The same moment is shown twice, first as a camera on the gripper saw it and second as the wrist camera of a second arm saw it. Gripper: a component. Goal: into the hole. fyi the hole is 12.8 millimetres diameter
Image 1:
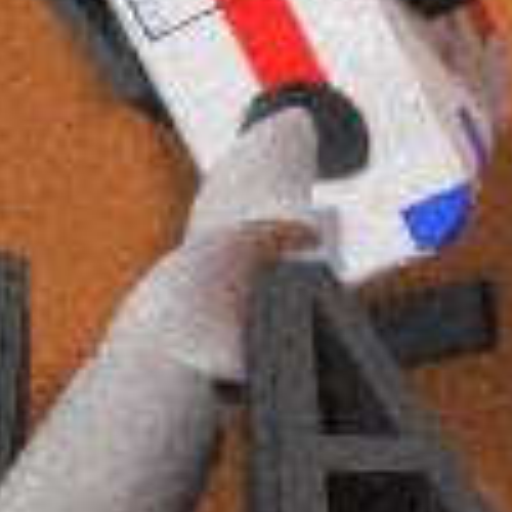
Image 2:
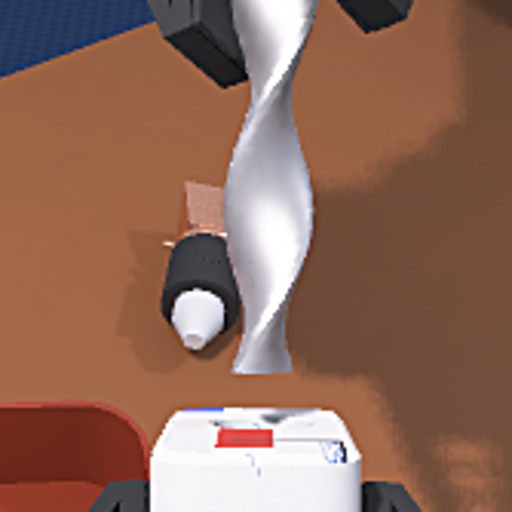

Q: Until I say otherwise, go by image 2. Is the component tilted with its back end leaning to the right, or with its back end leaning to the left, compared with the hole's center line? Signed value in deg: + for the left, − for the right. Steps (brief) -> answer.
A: Leading end at (263, 371)
30 mm back along its center line: (270, 132)
If it were straight, that would be at (264, 131)
The difference has a component of 6.1 px to the right
At about 8.02 px/mm, that's 6.1 / 8.02 = 0.8 mm
Its back end leans asin(0.8 / 30) = 2° that way, so its leading end points to the left
Answer: -2
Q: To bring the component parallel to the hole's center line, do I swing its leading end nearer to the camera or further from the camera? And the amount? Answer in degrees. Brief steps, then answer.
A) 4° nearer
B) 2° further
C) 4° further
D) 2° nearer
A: If it were straight, the component would be seen about 85° from end-on
It's seen about 87° from end-on
Its back end leans 87 - 85 = 2° further from the camera, so its leading end points nearer to the camera
Answer: B
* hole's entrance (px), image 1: (304, 146)
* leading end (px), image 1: (289, 164)
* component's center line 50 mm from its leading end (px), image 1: (148, 413)
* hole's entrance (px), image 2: (262, 422)
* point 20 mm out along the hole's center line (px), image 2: (263, 263)
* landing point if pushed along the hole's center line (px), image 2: (262, 422)
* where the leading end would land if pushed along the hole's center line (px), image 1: (302, 144)
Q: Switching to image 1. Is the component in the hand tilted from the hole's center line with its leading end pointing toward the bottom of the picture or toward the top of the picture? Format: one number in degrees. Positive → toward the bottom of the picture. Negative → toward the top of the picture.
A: -3
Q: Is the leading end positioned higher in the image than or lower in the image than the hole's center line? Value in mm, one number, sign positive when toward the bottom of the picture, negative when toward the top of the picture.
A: -0.2
